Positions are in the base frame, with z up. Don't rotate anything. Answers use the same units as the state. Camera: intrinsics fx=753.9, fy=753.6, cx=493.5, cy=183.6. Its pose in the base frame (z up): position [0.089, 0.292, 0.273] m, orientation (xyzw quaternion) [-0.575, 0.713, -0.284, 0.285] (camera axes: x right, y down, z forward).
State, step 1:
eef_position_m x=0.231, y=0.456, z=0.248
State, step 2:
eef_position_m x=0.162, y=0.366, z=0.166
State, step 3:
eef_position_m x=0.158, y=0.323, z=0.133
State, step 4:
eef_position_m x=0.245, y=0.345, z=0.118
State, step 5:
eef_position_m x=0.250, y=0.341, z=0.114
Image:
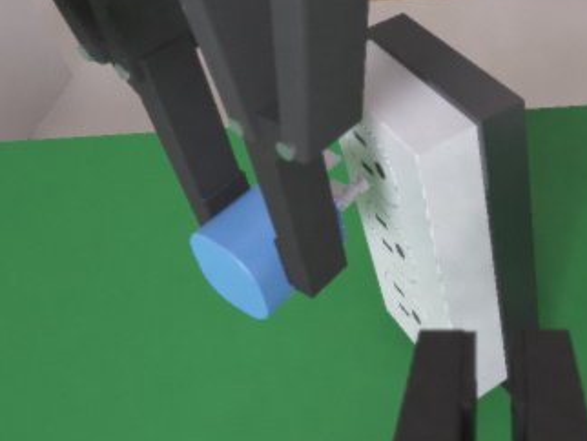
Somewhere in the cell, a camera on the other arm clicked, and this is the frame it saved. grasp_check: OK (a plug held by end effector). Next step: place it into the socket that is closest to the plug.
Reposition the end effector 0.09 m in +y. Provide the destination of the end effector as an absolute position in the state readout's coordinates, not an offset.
x=0.250, y=0.431, z=0.114
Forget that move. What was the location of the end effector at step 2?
x=0.162, y=0.366, z=0.166
